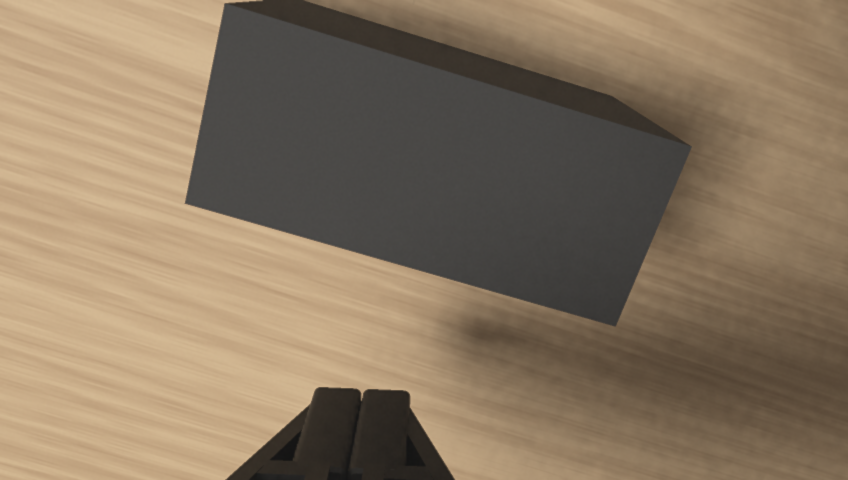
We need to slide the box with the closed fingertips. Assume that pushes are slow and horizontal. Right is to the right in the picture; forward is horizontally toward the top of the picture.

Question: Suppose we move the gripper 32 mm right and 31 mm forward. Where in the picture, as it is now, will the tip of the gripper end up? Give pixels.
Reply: [570, 252]

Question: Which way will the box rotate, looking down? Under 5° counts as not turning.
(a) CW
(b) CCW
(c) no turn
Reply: b
